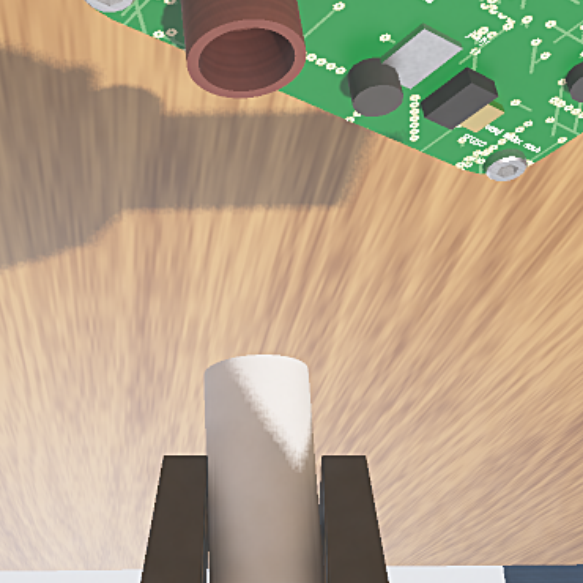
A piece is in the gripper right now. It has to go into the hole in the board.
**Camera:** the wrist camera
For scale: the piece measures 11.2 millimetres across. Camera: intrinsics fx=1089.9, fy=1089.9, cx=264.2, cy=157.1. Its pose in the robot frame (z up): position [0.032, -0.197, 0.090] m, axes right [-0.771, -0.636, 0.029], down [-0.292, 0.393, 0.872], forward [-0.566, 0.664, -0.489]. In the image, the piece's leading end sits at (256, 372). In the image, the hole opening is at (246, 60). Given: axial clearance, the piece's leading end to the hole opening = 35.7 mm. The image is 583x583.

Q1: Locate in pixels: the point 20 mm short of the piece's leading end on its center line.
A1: (266, 569)

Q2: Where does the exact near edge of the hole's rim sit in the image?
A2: (243, 28)

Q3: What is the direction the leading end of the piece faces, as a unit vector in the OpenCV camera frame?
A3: [-0.05, -0.86, 0.50]

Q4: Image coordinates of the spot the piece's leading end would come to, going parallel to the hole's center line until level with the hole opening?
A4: (224, 111)

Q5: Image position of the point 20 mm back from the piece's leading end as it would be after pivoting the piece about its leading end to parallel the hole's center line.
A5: (278, 564)

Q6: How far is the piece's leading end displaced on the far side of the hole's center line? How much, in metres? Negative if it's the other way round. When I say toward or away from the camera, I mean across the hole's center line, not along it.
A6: 0.0093

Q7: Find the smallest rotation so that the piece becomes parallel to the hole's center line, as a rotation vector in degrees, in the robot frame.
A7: [6, 1, 0]

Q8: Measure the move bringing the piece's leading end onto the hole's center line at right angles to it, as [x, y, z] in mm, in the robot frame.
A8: [3.7, -9.1, -1.2]

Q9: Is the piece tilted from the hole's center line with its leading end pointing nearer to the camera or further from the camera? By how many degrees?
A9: nearer, 4.9°

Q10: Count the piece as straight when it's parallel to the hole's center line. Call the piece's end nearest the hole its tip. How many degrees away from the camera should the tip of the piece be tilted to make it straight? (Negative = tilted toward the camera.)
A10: 4.9°

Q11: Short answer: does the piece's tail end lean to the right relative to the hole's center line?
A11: no

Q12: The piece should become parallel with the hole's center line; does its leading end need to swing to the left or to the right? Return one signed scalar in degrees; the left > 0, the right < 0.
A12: 3.7

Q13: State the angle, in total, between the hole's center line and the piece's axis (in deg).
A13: 6.2°
